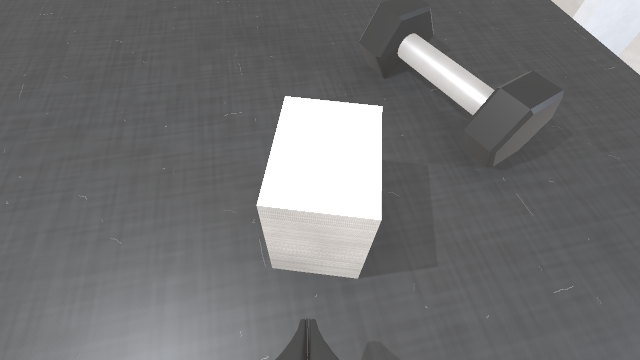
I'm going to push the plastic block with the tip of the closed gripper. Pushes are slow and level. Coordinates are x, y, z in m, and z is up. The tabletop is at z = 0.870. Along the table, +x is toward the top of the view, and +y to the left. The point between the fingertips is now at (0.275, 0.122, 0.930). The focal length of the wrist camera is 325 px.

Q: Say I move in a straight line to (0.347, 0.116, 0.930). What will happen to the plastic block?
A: It slides along with almost no turn.

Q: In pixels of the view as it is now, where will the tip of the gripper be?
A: (323, 189)

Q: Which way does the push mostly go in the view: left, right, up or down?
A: up

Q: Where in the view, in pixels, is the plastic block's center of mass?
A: (323, 192)

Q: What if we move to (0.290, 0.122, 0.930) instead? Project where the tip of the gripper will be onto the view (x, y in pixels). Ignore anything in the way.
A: (308, 297)

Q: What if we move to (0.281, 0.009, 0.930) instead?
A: (570, 322)

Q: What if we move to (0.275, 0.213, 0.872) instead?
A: (142, 353)

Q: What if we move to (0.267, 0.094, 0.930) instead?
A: (378, 357)

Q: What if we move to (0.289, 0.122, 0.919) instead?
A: (308, 307)

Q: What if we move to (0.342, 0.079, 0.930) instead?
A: (391, 198)

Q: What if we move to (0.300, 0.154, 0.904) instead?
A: (248, 291)
